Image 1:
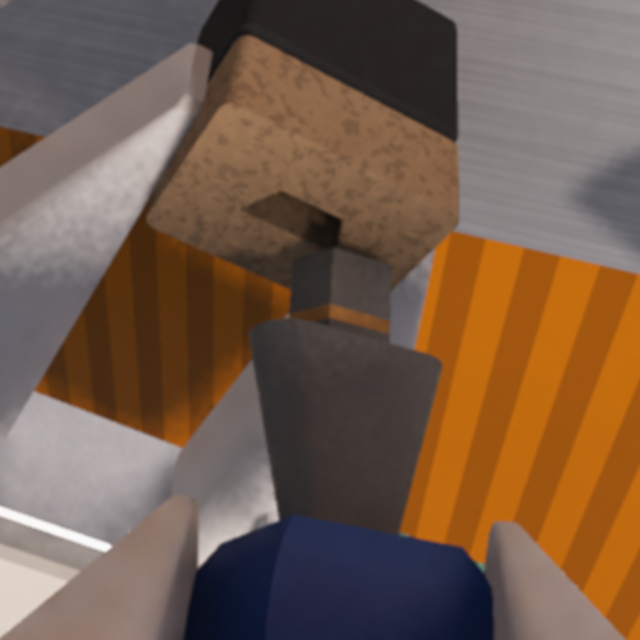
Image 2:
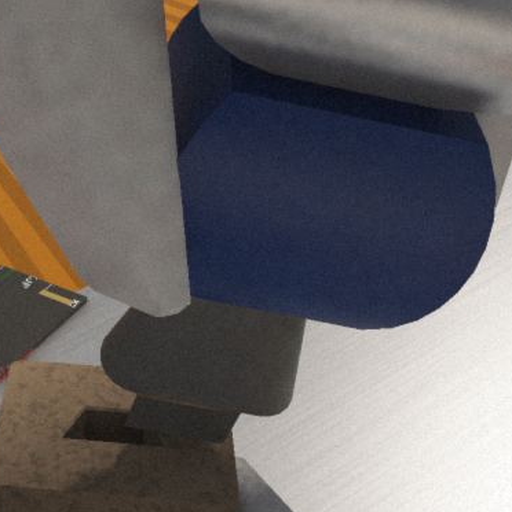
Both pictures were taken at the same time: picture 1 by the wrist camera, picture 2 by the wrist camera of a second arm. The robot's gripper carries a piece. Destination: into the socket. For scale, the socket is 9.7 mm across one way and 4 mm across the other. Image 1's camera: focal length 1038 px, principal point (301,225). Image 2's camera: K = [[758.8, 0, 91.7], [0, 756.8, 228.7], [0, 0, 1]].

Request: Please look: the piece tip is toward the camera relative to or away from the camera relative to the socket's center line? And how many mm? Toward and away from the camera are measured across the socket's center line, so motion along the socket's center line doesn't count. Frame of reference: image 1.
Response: Away, 2.7 mm
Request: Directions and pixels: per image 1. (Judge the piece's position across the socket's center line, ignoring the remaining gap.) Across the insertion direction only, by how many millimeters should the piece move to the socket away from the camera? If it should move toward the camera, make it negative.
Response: -2.7 mm
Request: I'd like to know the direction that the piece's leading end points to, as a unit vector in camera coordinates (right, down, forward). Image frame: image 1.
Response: [0.06, -0.87, 0.48]
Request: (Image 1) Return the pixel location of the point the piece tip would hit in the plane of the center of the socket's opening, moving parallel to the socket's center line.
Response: (352,248)
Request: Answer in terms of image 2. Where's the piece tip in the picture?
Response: (173,418)
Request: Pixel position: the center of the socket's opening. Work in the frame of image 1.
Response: (299,220)
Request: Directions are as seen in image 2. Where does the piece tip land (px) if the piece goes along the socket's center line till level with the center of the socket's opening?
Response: (172,431)
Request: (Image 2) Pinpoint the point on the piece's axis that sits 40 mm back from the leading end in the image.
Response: (348,53)
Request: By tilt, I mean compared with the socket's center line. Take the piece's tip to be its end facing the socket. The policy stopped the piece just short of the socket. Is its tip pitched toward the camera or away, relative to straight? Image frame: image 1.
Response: Its tip is pitched toward the camera.
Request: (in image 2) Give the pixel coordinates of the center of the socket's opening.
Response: (114,424)
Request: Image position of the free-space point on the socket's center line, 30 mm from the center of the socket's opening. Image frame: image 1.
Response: (254,544)
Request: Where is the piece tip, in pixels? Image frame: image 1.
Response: (351,263)
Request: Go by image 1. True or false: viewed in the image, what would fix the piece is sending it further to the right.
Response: False
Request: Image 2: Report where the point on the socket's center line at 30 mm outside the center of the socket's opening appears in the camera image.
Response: (134,138)
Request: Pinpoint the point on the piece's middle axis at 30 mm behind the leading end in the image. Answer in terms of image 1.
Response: (334,634)
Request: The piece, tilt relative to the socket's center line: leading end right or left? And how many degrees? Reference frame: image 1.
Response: Left, 2.7°
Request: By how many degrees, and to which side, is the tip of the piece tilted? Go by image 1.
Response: 2.7° to the left
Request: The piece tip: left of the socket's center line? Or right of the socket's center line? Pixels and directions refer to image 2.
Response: Right
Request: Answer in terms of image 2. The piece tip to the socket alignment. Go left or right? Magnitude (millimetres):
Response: Left, 5.5 mm
